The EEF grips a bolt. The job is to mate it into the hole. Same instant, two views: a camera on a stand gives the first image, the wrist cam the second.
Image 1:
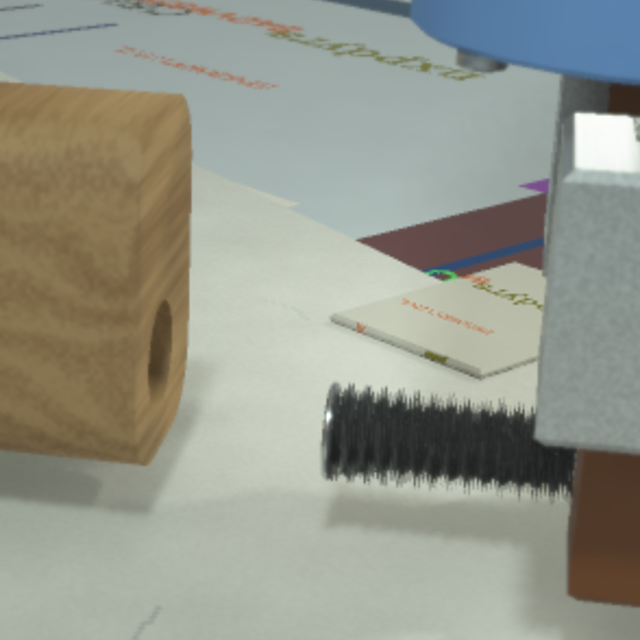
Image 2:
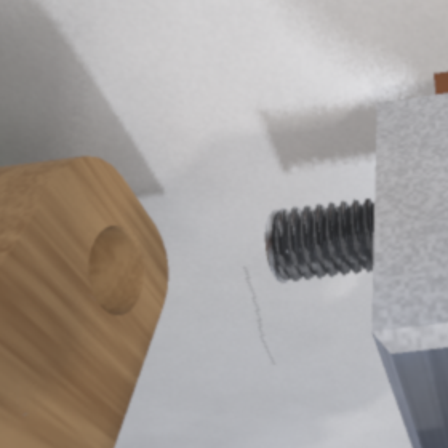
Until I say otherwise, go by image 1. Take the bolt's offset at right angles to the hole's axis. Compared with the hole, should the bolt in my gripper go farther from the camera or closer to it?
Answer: It should go farther from the camera.
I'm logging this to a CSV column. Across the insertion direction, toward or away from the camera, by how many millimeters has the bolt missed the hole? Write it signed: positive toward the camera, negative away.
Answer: 2.6
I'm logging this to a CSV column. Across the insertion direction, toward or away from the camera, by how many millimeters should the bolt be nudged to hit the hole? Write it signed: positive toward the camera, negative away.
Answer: -2.6
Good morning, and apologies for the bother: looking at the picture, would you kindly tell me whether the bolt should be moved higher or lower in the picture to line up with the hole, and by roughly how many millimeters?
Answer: Higher, by 7.1 mm
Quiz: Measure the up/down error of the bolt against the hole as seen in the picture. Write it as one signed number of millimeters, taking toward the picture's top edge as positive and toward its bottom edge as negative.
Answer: -7.1 mm
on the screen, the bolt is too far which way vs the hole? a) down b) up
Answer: a
